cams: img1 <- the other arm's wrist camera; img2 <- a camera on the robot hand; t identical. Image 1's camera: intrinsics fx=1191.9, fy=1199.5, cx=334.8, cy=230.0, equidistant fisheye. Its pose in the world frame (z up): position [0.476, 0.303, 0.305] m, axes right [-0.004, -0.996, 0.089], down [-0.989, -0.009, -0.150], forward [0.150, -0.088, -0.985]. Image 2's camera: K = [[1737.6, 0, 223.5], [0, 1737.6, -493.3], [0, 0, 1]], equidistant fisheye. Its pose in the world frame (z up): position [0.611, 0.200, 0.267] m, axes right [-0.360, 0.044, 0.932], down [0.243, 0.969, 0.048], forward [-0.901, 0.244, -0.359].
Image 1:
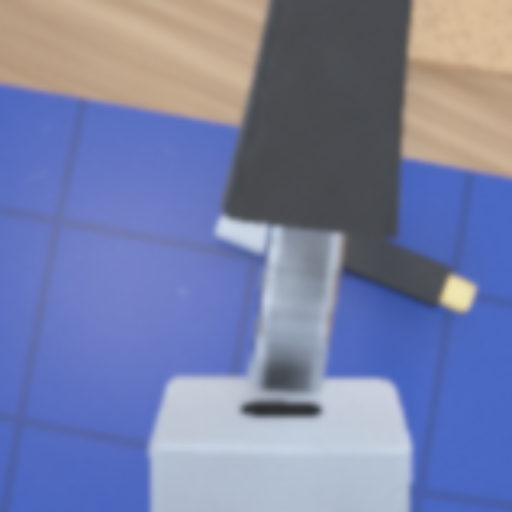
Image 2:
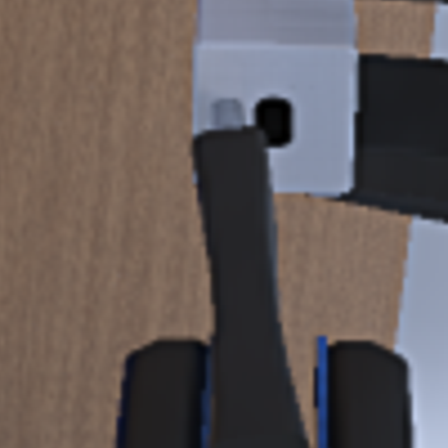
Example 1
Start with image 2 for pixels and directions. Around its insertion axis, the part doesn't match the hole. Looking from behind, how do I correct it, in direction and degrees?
Clockwise by 7°
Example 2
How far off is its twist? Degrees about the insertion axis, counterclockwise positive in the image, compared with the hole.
+7
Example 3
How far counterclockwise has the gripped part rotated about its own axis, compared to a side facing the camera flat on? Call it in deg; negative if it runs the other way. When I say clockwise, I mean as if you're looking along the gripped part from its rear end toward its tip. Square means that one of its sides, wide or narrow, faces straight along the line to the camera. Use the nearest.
2
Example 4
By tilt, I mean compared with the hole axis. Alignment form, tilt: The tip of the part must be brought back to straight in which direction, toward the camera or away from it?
The tip must be brought back 7° toward the camera.
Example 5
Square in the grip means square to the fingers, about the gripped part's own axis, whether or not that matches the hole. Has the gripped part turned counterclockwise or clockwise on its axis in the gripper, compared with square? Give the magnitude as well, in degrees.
counterclockwise, 7°
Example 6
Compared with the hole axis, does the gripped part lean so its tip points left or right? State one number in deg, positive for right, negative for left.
-4
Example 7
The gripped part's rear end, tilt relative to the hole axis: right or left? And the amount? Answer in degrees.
right, 4°
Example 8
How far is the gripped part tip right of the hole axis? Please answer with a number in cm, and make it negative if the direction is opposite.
-0.4
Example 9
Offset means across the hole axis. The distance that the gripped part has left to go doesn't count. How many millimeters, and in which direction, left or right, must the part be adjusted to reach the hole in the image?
4 mm, right
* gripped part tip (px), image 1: (284, 384)
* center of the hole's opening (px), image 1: (281, 409)
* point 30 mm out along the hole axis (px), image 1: (288, 1)
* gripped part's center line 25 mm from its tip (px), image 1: (330, 67)
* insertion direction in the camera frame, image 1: [-0.02, 0.98, 0.18]
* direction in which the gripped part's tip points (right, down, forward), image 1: [-0.15, 0.96, 0.25]
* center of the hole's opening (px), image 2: (273, 122)
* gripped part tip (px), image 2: (227, 123)
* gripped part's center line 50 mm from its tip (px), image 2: (258, 428)
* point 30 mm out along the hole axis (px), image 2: (270, 318)
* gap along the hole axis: 0.1 cm
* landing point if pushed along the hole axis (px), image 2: (228, 120)
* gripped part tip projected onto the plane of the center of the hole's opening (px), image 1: (284, 390)
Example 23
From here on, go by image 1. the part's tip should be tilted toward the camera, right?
yes
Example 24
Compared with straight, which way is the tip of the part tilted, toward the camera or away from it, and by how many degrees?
Away from the camera, 4°
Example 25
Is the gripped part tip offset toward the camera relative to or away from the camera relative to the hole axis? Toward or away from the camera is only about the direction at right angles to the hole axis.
away
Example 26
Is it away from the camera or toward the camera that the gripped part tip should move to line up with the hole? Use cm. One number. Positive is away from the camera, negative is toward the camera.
-0.4
